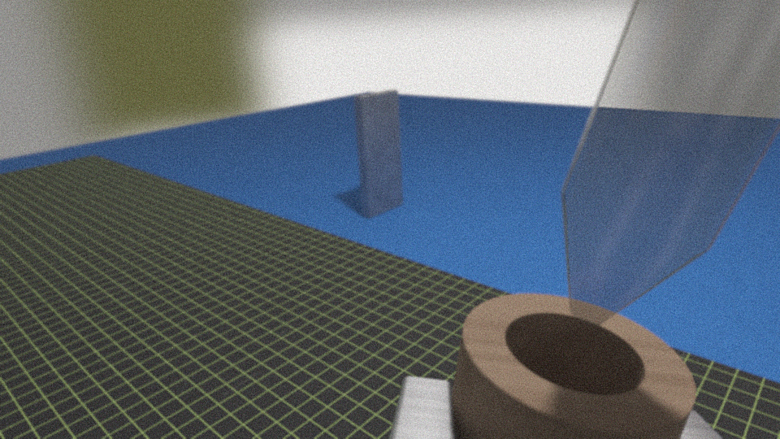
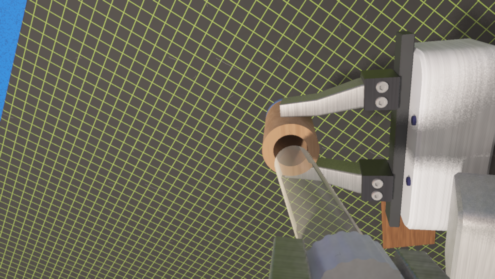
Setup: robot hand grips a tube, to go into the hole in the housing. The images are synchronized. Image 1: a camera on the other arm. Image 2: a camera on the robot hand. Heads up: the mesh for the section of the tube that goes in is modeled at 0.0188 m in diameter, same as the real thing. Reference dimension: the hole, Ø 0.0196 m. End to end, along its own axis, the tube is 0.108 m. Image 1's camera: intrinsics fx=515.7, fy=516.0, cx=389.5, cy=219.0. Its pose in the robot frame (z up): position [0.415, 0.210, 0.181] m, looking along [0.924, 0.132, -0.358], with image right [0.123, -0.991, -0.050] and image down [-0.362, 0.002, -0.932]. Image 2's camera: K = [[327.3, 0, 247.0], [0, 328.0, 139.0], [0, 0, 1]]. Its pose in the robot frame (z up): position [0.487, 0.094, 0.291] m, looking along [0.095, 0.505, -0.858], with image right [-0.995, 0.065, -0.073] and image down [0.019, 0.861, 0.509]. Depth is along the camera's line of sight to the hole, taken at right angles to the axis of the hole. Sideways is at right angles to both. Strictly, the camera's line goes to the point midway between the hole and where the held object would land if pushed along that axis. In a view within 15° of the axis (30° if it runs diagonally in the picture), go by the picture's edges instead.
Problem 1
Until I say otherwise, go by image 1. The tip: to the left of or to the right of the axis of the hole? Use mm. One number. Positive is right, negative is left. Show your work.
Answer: Tip at [586, 314], hole at [572, 349]
Gap along the axis ≈ 5.1 mm
Pushed straight in, it lands at [578, 344]
Its miss has a component of 4.1 px right
Scale that way ≈ 7.39 px/mm
Offset = 4.1 / 7.39 = 0.6 mm
Final answer: +0.6

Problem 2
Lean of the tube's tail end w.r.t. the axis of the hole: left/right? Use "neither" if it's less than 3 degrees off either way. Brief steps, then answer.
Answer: Tip at [586, 314]
30 mm back along its center line: [680, 116]
If it were straight, that would be at [642, 104]
The difference has a component of 39.2 px right
At about 9.25 px/mm, that's 39.2 / 9.25 = 4.2 mm
Its tail end leans asin(4.2 / 30) = 8° that way, so its tip points left
Final answer: Right

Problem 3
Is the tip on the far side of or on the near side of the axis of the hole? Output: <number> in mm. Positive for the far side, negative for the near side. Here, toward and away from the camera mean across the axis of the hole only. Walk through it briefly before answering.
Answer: Image 1: tip at [586, 314], hole at [572, 349]
Image 2: tip at [288, 152], hole at [290, 150]
Let g be the gap along the axis, d the offset away from image 1's camera, and s the offset to the right in image 1
s ≈ 0.6 mm
In image 1 it looks 5.3 mm out along the axis: 0.85 g + 0.52 d = 5.3
In image 2 it looks -1.4 mm across the axis (right is positive): -0.92 d + 0.39 s = -1.4
Solving: g = 5.1 mm, d = 1.8 mm
Final answer: +1.8

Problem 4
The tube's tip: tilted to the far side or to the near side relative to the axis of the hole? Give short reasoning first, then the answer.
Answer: If it were straight, the tube would be seen about 63° from end-on
It's seen about 58° from end-on
Its tail end leans 63 - 58 = 5° to the near side, so its tip points to the far side
Final answer: Far side
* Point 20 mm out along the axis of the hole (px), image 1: [606, 221]
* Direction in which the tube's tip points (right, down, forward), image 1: [-0.18, 0.86, 0.48]
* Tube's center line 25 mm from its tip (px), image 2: [296, 169]
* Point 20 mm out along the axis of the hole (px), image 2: [291, 167]
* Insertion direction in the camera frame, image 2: [0.09, -0.38, 0.92]
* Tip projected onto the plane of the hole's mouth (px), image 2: [287, 149]
